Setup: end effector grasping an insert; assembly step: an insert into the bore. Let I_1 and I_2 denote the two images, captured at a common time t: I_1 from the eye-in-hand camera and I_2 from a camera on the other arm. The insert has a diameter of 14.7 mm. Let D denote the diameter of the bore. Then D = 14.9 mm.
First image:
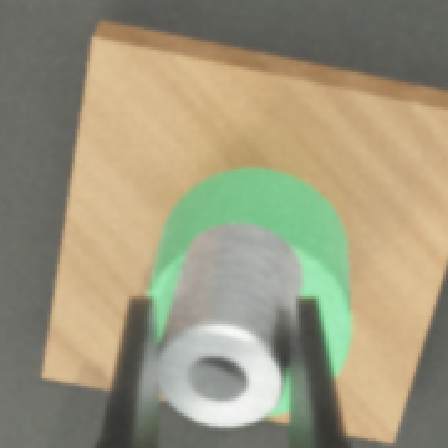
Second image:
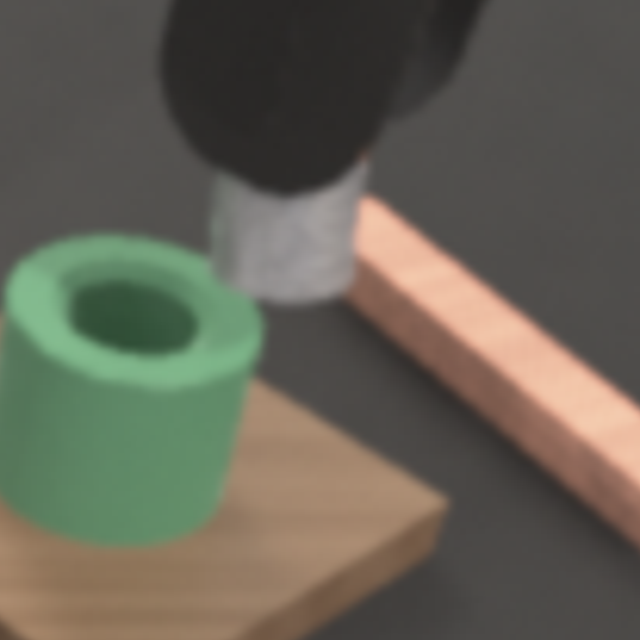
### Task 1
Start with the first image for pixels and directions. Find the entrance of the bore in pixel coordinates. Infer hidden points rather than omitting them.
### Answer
(247, 332)

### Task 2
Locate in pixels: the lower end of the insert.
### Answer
(243, 272)

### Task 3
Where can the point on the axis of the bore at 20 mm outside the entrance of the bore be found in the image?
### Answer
(240, 415)

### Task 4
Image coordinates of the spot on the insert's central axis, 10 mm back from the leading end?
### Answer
(230, 325)

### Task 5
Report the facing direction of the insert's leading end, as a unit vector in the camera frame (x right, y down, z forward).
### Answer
[0.12, -0.61, 0.78]

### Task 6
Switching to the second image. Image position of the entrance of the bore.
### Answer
(134, 306)

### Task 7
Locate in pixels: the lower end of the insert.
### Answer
(280, 271)

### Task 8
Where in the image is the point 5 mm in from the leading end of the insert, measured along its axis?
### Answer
(284, 227)

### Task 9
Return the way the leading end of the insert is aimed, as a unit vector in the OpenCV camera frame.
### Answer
[0.01, 0.89, 0.46]

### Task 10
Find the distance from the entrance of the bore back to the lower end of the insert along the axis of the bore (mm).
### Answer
12.0

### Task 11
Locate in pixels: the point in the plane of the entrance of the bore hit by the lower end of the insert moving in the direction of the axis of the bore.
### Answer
(257, 364)

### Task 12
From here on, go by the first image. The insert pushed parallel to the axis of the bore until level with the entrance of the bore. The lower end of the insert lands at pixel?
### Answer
(247, 229)

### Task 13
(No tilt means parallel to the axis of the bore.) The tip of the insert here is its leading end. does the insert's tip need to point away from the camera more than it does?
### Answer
yes

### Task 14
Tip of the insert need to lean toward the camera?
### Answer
No

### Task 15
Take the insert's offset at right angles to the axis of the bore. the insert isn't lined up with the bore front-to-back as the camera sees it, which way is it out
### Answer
forward, toward the camera

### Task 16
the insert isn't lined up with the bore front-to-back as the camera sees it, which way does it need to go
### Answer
back, away from the camera

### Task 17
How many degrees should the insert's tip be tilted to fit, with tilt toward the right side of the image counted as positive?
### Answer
-5°

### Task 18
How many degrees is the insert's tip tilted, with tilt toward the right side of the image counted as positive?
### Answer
5°
